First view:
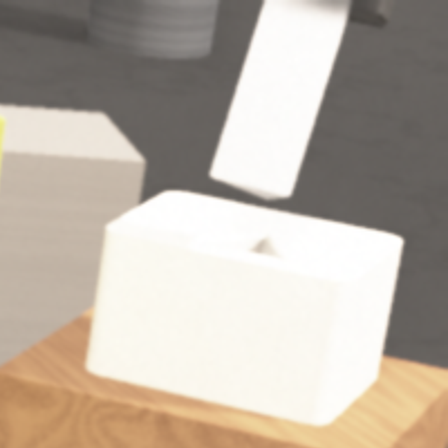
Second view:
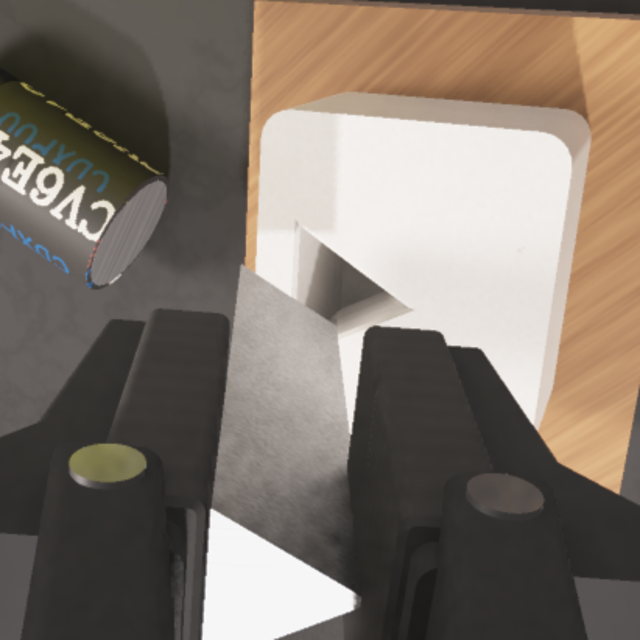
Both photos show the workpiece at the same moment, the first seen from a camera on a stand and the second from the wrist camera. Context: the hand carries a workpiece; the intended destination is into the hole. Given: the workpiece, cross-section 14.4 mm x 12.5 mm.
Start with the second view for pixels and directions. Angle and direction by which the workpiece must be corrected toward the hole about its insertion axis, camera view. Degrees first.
3° counterclockwise
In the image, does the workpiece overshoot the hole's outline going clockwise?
Yes.
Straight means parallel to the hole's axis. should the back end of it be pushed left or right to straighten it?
left
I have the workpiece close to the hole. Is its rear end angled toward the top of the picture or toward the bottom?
Bottom
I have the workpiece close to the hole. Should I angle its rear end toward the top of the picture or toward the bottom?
Top
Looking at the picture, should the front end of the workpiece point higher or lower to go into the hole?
lower
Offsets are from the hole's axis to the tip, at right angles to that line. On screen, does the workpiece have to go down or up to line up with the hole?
Up
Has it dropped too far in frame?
Yes
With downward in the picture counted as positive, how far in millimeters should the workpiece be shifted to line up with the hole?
-0.6 mm
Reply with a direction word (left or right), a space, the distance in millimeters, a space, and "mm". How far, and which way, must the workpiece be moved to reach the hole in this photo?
right 4.5 mm
